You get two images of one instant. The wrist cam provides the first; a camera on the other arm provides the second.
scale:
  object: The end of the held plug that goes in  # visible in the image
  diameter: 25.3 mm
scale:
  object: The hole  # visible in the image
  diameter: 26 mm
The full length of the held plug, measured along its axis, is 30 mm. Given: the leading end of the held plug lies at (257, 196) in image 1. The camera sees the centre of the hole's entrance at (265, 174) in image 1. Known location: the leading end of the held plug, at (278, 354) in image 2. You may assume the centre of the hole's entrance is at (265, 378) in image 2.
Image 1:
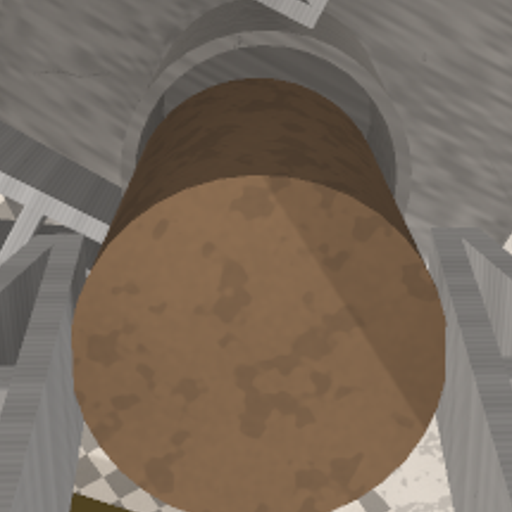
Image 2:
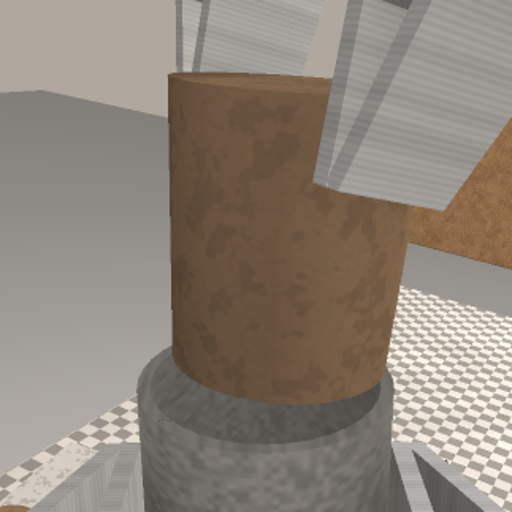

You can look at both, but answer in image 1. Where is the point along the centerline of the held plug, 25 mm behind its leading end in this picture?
(259, 321)

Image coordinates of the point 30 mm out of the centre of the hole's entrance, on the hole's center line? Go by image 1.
(263, 284)

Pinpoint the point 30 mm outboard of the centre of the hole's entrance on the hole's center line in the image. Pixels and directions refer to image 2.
(264, 115)

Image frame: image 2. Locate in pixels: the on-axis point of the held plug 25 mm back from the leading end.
(296, 131)

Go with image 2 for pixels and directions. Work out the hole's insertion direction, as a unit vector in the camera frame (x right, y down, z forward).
[0.00, 0.94, 0.33]

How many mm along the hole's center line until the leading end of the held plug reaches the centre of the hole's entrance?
3.2 mm

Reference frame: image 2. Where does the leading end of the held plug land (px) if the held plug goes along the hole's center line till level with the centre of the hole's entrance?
(278, 379)

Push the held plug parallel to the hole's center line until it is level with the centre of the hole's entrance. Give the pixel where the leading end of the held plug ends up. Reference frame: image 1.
(257, 187)

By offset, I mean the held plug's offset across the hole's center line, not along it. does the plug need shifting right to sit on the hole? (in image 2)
no

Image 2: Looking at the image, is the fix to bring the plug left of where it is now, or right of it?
The fix is to bring it left.

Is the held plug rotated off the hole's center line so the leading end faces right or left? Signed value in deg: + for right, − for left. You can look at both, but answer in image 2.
-4

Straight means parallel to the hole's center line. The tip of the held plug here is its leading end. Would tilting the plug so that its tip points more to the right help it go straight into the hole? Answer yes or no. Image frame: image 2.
yes

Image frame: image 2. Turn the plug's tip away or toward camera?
away

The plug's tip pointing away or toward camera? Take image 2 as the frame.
toward
